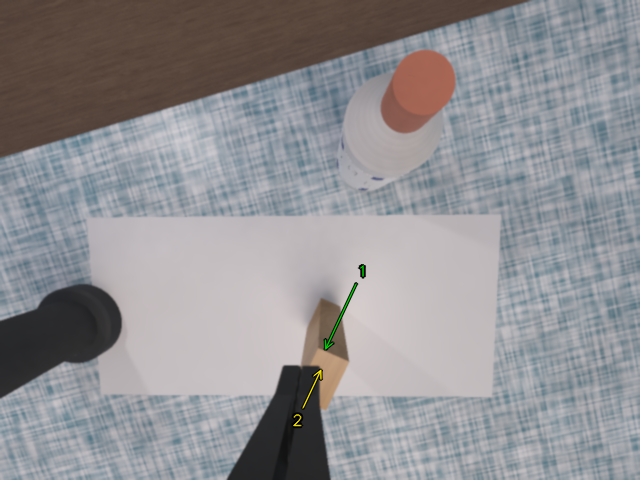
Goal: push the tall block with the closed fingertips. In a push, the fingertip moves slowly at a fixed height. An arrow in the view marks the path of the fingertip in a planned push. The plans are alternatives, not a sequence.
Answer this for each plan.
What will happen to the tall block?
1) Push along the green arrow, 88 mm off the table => It starts to tip over.
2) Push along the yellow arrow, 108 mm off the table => It starts to tip over.
